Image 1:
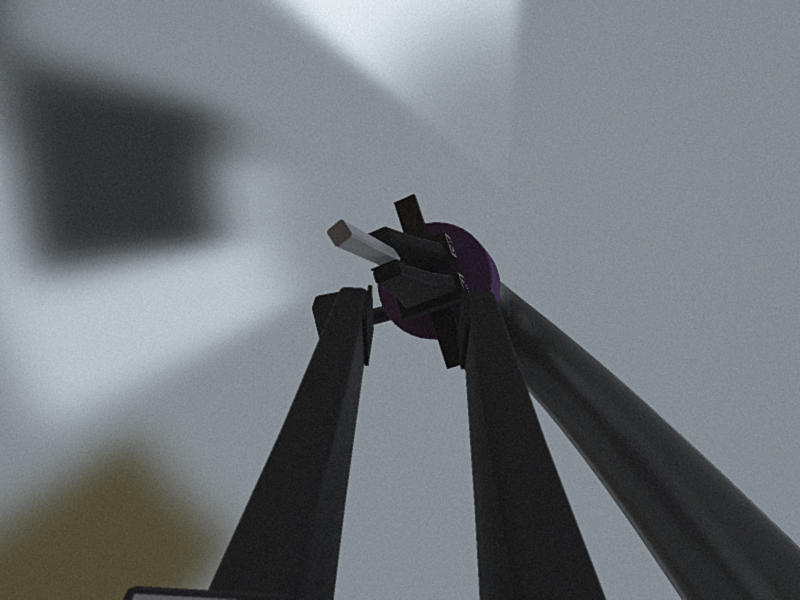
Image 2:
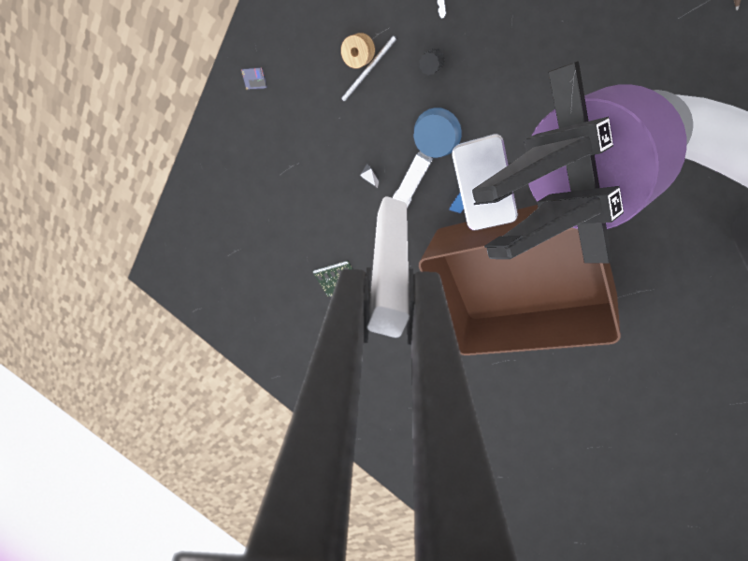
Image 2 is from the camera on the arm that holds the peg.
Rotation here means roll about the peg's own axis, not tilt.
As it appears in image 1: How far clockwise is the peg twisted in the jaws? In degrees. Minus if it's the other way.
-16

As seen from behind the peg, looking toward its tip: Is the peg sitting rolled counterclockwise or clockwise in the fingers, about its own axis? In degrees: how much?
Clockwise, 16°

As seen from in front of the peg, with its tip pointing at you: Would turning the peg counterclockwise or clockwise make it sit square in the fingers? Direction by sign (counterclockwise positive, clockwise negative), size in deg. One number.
-16

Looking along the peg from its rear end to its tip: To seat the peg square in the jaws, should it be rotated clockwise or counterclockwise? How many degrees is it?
Counterclockwise, 16°
